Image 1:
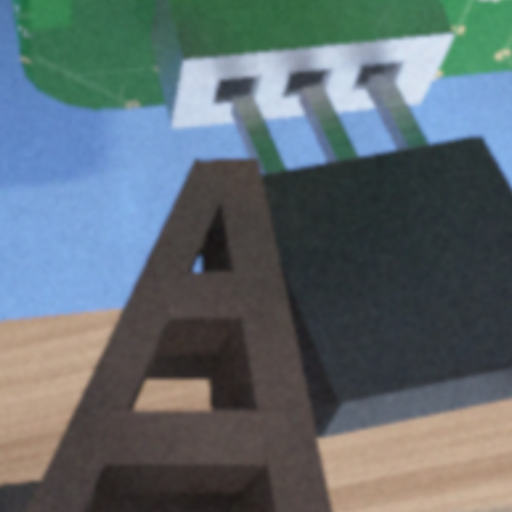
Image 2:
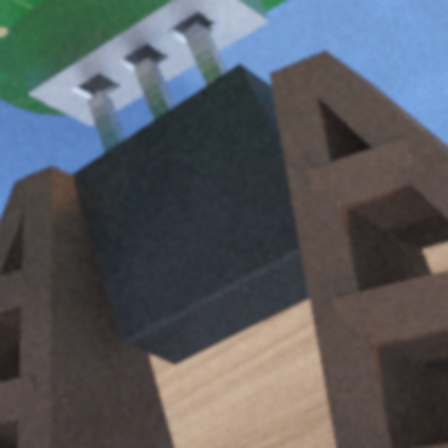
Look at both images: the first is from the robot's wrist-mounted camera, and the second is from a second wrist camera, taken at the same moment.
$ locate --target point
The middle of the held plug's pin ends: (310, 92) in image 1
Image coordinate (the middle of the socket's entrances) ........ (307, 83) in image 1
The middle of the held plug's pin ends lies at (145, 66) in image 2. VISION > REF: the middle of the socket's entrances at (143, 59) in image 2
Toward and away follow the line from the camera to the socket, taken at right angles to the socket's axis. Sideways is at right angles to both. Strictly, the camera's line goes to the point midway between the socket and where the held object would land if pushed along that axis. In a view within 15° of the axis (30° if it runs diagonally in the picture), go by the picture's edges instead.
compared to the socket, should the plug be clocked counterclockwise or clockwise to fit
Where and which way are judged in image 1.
counterclockwise

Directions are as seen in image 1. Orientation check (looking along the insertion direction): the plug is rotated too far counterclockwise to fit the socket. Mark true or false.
False

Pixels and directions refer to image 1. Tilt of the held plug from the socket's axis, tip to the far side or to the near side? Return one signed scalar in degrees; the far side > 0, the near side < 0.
0

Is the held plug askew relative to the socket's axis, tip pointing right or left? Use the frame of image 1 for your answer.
Left

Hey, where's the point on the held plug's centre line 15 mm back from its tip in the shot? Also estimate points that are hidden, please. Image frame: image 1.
(399, 276)

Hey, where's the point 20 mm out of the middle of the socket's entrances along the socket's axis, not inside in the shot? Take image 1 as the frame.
(392, 346)

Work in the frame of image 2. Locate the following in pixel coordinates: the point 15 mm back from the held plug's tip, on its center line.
(204, 211)

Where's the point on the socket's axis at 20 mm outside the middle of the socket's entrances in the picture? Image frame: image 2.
(207, 274)

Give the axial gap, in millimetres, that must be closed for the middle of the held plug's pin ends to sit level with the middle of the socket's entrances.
0.8 mm

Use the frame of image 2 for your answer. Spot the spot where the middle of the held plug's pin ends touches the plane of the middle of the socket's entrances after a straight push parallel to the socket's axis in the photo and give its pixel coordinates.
(143, 59)

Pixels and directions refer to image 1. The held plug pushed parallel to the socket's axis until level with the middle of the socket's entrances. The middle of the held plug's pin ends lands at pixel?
(307, 83)

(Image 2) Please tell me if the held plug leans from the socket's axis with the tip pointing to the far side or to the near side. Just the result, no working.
Far side

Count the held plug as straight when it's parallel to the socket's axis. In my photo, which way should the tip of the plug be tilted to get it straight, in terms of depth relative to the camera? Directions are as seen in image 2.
Toward the camera

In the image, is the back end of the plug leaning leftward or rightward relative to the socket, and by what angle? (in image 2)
Rightward, 4°
